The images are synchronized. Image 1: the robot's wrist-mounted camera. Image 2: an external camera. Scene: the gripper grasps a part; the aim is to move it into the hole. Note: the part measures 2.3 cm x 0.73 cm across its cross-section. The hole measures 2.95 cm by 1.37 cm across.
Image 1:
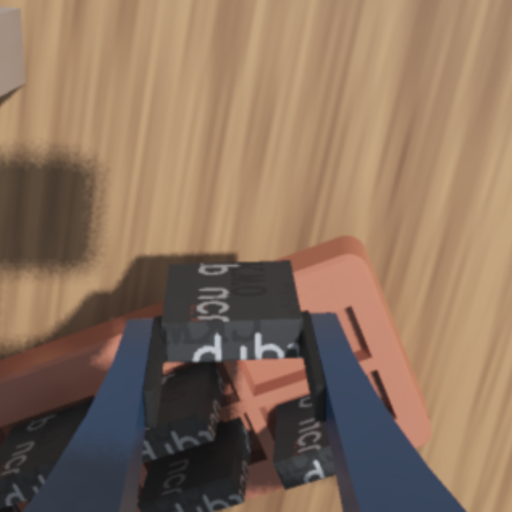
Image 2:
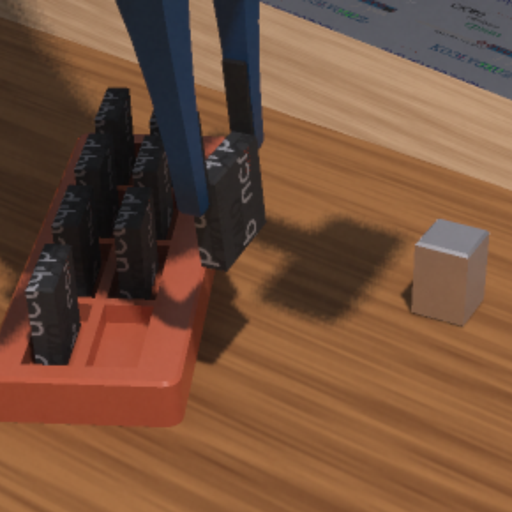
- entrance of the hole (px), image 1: [301, 352]
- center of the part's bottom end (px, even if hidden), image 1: [230, 278]
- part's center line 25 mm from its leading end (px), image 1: [232, 336]
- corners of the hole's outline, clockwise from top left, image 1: [230, 347], [351, 305], [372, 357], [253, 396]
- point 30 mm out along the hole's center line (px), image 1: [299, 418]
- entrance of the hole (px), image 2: [120, 335]
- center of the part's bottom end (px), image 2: [234, 246]
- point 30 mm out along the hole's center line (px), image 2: [110, 238]
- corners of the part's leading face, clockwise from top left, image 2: [243, 221], [262, 225], [226, 272], [205, 267]
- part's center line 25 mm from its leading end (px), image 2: [223, 163]
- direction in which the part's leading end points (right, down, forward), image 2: [0.04, 0.73, 0.68]
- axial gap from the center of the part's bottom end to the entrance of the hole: 0.028 m
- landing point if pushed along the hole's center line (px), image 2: [238, 335]
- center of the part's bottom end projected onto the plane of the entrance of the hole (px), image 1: [241, 232]

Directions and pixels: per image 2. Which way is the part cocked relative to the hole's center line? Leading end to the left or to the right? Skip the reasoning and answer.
right

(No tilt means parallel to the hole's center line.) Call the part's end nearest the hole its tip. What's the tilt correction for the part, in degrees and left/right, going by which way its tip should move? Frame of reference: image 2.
4° left

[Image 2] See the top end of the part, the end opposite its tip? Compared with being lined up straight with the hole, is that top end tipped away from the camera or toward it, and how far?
Toward the camera, 4 degrees.

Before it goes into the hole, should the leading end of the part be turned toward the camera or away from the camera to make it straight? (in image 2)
toward

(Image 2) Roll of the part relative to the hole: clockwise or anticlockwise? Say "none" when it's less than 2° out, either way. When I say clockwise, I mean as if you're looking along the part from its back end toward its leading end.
clockwise

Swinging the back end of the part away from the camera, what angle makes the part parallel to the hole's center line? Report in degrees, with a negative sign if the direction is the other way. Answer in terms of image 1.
-1

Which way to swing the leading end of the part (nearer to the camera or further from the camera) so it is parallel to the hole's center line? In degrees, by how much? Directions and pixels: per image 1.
further, 1°
